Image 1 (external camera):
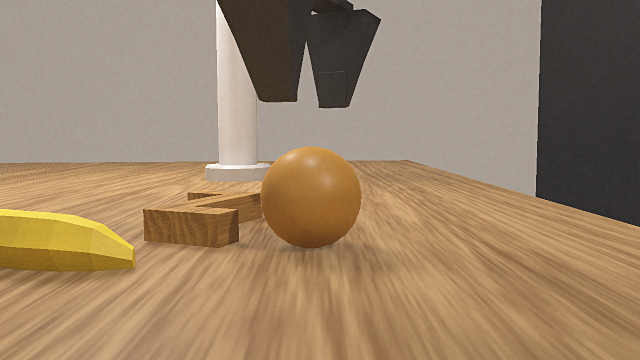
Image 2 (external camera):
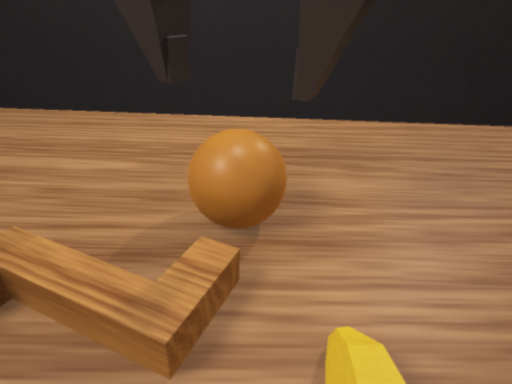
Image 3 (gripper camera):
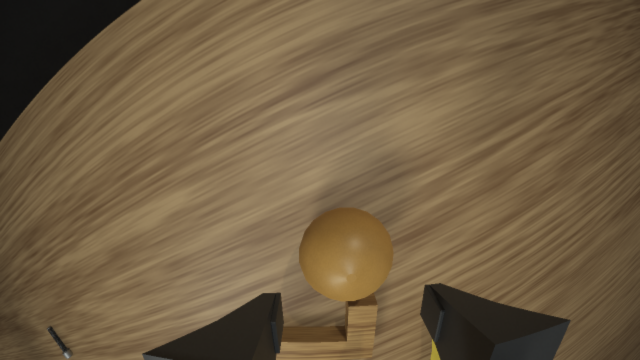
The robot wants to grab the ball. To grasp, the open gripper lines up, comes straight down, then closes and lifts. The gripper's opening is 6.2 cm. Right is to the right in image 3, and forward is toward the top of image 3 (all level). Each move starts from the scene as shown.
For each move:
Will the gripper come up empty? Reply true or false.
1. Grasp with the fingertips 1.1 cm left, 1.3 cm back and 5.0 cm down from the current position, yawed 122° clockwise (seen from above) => true
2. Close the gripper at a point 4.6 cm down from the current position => false
